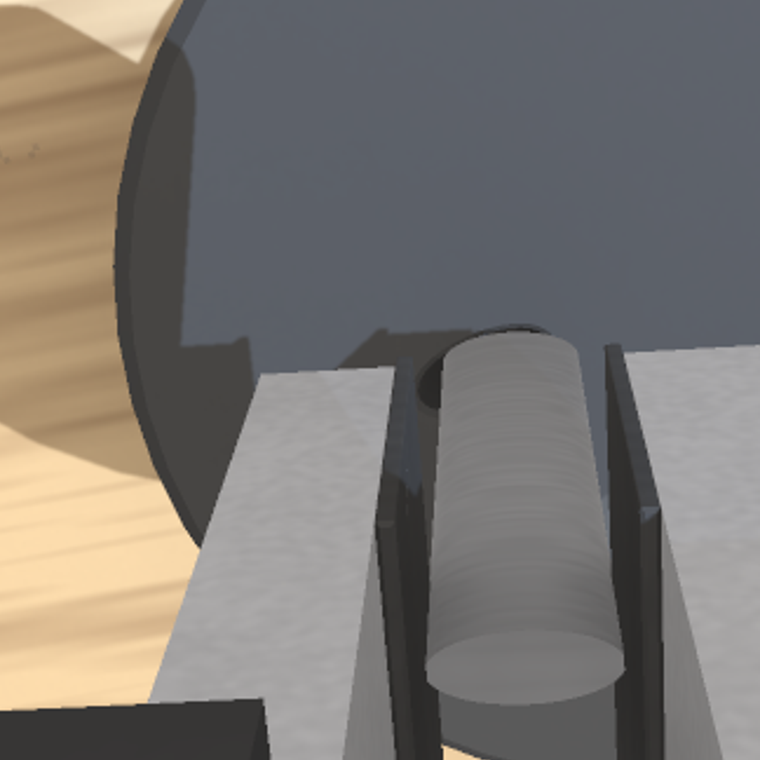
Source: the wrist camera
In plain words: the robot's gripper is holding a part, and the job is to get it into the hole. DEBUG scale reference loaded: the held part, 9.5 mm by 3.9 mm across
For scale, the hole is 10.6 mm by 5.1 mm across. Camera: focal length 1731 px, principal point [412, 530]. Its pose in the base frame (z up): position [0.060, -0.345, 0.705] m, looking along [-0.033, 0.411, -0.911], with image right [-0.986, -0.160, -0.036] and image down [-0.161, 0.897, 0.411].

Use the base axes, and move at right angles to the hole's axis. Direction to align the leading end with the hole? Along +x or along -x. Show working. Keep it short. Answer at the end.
Move right ≈ -1.9 mm, along [-0.98, -0.20, 0.00]
Move farther from the camera ≈ 2.9 mm, along [-0.20, 0.98, 0.00]
x: -1.9 × -0.98 + 2.9 × -0.2 = 1.3 mm
Answer: +x

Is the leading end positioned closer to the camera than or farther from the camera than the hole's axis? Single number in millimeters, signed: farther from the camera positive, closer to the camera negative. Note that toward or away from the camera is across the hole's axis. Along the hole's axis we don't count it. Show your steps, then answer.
Leading end at [510, 359], hole at [483, 371]
Gap along the axis ≈ 5.9 mm
Pushed straight in, it lands at [509, 333]
Its miss has a component of 37.6 px closer to the camera
Scale that way ≈ 12.93 px/mm
Offset = 37.6 / 12.93 = 2.9 mm
Answer: -2.9

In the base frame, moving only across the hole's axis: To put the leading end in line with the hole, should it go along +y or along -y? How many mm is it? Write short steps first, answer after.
Move right ≈ -1.9 mm, along [-0.98, -0.20, 0.00]
Move farther from the camera ≈ 2.9 mm, along [-0.20, 0.98, 0.00]
y: -1.9 × -0.2 + 2.9 × 0.98 = 3.2 mm
Answer: +y, 3.2 mm

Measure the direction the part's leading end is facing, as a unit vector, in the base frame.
[0.00, 0.00, -1.00]

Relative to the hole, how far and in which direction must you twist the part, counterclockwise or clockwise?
Twist it 22° counterclockwise.

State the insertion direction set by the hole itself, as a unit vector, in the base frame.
[0.00, 0.00, -1.00]

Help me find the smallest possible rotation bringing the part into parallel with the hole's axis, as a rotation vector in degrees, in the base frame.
[0, 0, 0]

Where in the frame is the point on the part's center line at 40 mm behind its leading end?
[522, 620]

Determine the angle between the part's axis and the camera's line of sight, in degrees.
19°

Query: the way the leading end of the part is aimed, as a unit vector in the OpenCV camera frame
[0.04, -0.41, 0.91]

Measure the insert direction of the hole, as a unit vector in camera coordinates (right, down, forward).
[0.04, -0.41, 0.91]

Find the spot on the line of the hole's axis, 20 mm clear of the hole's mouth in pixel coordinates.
[484, 474]

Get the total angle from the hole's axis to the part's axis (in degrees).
0°
